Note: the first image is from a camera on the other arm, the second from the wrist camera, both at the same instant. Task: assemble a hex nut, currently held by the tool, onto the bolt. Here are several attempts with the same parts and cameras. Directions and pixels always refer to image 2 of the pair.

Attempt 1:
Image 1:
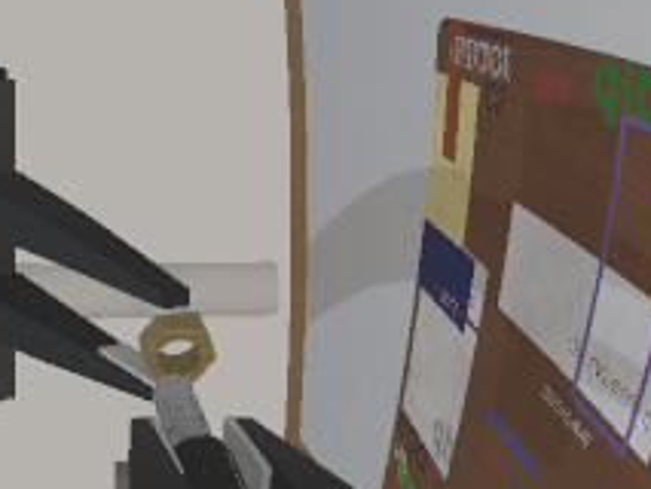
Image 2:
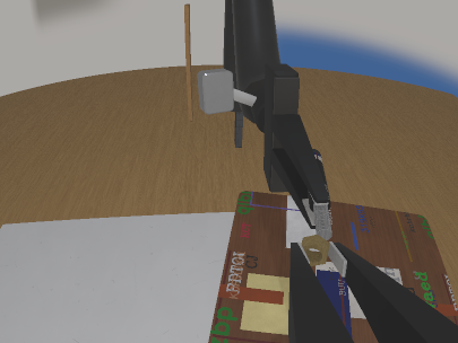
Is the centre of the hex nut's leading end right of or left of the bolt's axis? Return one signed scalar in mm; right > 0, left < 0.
-5.9
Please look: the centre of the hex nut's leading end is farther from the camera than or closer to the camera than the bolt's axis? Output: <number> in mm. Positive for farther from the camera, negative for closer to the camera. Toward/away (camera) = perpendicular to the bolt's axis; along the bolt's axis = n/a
1.1
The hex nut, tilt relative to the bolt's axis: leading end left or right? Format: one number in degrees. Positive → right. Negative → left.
12
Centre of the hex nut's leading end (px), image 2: (315, 245)
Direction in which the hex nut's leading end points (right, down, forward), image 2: [0.32, -0.65, 0.69]

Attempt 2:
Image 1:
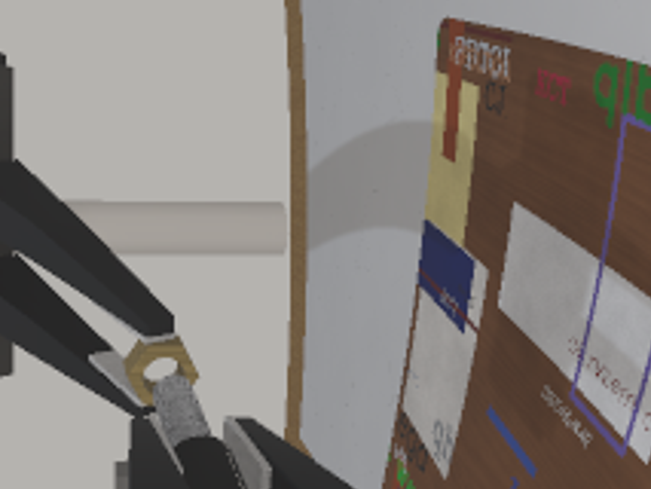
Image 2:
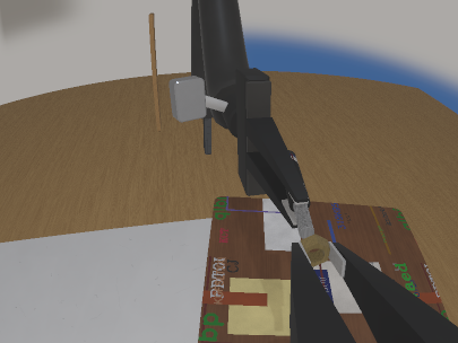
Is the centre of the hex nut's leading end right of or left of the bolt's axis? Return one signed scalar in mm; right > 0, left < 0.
1.8
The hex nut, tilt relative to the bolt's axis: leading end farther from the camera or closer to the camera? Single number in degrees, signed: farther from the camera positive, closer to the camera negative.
1
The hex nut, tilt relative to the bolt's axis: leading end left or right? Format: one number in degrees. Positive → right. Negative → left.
-1
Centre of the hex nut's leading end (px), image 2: (312, 245)
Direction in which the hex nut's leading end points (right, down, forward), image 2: [0.00, -0.63, 0.78]

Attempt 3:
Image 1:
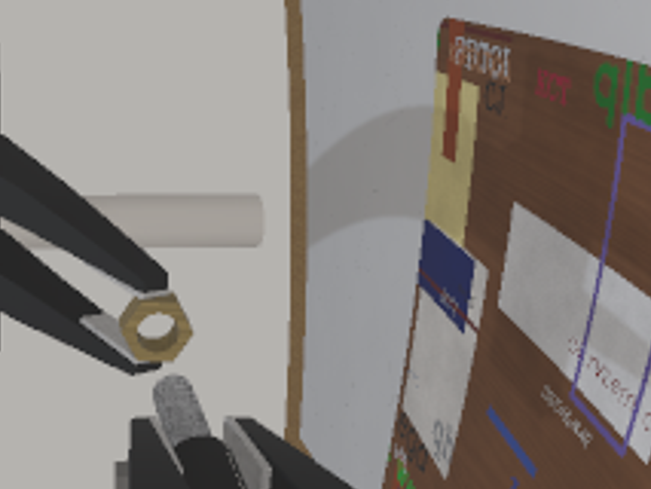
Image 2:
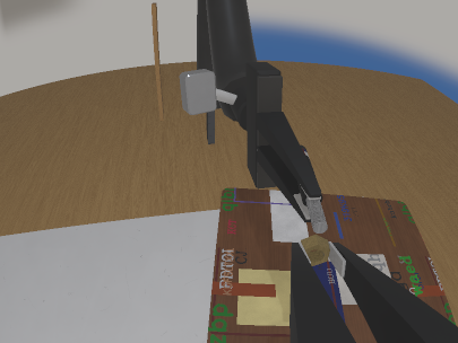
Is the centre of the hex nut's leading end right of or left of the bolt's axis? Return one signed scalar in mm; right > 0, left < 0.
-6.7
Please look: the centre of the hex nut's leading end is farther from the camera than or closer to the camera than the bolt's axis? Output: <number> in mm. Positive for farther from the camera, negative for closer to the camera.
-3.7
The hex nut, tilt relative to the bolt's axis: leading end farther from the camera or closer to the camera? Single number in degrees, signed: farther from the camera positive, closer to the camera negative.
-2
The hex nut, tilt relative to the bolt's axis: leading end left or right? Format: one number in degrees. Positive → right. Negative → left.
1
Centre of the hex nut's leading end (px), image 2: (313, 245)
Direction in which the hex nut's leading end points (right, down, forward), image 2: [0.03, -0.70, 0.72]
